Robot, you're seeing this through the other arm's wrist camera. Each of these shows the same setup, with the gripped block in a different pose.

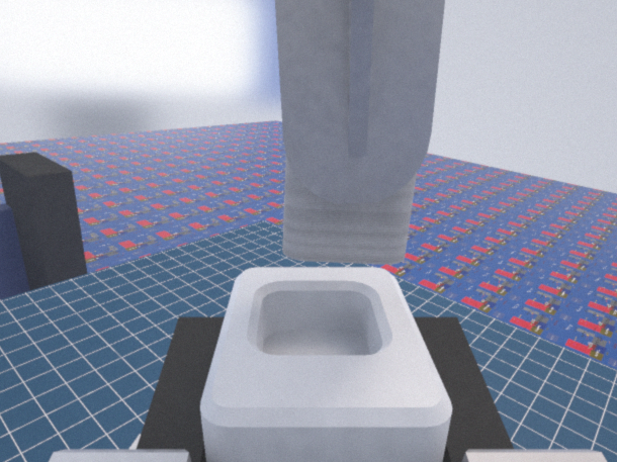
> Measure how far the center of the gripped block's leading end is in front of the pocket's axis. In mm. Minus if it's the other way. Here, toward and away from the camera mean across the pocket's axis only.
-6.0
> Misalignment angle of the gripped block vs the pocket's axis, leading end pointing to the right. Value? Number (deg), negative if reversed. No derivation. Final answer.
-2
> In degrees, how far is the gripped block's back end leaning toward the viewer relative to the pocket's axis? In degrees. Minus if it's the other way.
-4
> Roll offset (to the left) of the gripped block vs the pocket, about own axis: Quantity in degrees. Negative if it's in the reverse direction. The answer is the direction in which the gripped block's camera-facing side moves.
0
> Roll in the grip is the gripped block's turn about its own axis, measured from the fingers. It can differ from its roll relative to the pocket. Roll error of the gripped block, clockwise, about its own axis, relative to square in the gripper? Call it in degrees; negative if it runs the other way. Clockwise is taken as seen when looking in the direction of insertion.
0

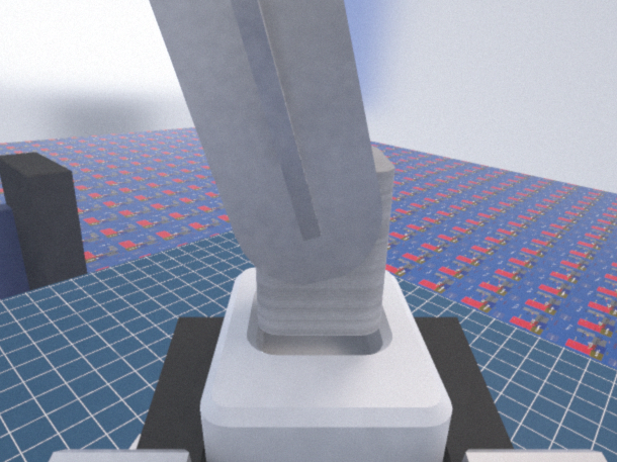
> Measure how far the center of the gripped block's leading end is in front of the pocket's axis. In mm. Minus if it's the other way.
0.0
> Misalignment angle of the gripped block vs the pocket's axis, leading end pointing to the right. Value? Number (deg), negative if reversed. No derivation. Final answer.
0
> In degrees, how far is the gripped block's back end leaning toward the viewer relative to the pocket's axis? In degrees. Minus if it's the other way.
0
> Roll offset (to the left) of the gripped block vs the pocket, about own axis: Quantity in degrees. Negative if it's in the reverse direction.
0
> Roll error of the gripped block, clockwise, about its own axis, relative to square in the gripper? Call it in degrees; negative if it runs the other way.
0

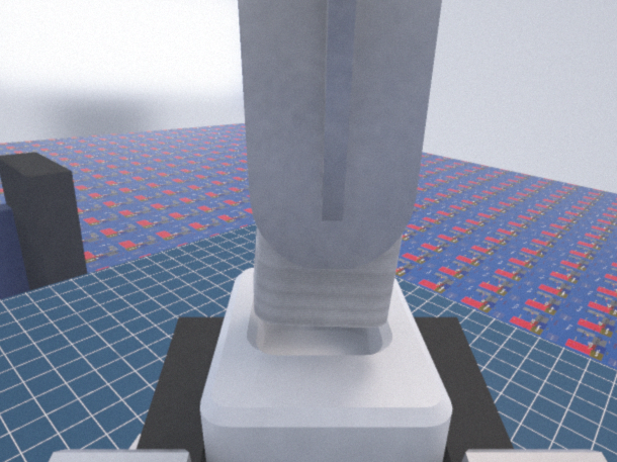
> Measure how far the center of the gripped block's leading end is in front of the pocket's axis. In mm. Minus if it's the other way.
6.1
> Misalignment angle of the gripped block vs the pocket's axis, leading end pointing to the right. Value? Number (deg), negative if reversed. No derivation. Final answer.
-5
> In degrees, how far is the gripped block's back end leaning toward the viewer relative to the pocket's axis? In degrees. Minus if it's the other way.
-6
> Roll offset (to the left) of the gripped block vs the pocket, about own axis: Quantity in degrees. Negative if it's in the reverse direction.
-6
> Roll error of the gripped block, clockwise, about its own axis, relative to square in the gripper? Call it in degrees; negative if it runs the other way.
-6

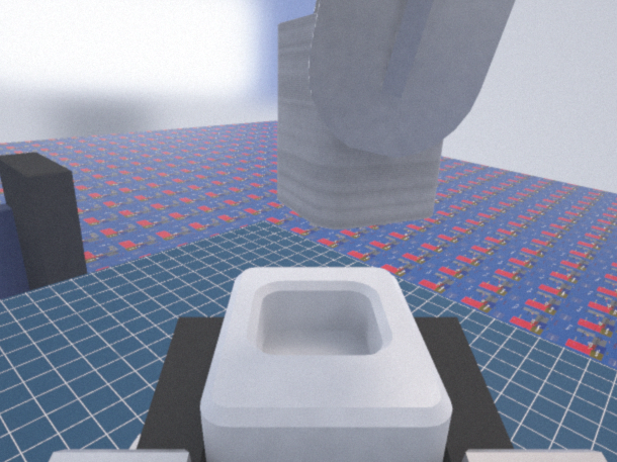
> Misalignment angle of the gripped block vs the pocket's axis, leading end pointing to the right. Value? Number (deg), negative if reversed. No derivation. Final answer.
-1
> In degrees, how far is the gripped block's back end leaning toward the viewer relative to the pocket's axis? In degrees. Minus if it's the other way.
-2
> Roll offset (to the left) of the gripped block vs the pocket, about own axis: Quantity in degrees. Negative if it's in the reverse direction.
-24
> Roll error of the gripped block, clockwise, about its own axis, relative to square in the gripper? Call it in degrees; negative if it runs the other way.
-24

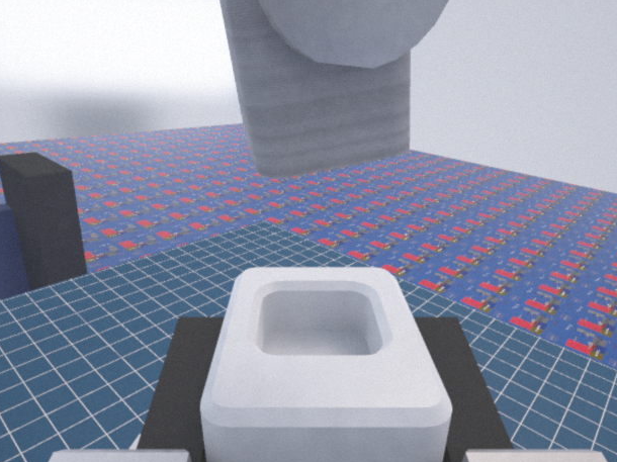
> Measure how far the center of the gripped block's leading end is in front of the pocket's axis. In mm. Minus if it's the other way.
5.6
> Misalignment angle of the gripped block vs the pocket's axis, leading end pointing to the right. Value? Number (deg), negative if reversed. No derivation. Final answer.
7
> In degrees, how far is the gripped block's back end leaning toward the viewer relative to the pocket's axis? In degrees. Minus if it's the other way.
8
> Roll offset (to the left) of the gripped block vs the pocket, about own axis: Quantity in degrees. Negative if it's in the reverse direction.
-11

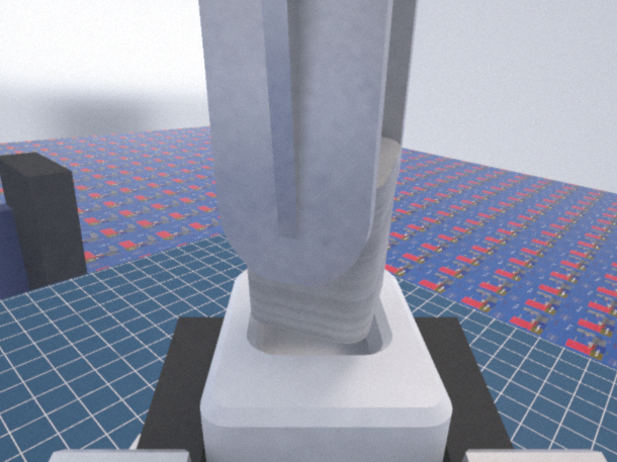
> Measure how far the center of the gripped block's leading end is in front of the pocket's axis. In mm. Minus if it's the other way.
0.2
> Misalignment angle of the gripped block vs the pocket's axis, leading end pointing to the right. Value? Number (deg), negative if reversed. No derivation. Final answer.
0
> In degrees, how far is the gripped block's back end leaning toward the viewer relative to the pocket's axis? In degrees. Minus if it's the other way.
10
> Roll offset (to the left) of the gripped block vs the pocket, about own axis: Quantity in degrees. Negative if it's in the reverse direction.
19
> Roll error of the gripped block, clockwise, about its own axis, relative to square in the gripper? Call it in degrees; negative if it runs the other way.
0

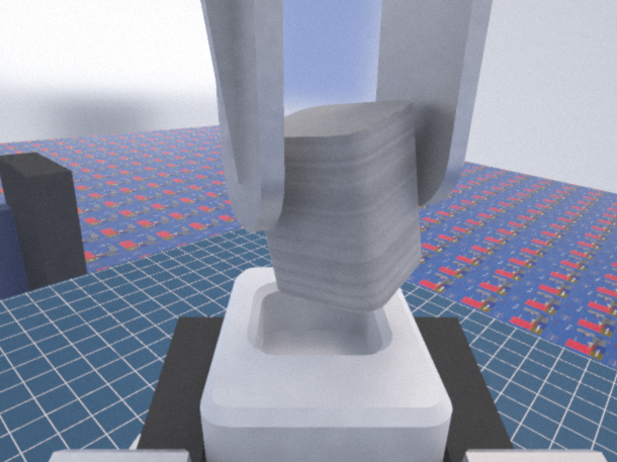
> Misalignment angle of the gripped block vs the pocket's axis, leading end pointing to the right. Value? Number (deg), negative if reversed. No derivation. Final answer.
10
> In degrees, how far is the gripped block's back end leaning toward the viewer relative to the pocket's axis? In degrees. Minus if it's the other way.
4
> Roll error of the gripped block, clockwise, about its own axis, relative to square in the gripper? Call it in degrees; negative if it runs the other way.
-30

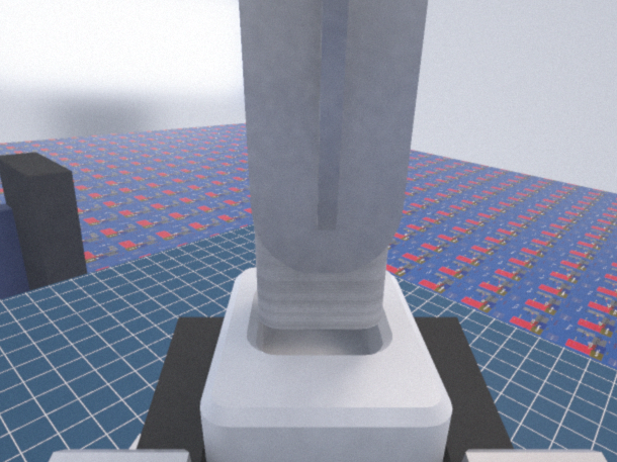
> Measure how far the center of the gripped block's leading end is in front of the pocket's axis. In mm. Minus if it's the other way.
0.0
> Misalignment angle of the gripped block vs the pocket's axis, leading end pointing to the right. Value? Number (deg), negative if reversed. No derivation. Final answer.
0
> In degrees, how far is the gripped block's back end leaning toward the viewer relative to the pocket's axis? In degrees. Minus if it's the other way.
0
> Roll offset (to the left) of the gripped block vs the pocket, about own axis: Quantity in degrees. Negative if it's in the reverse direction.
0
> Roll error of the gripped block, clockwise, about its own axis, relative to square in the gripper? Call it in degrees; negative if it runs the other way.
0
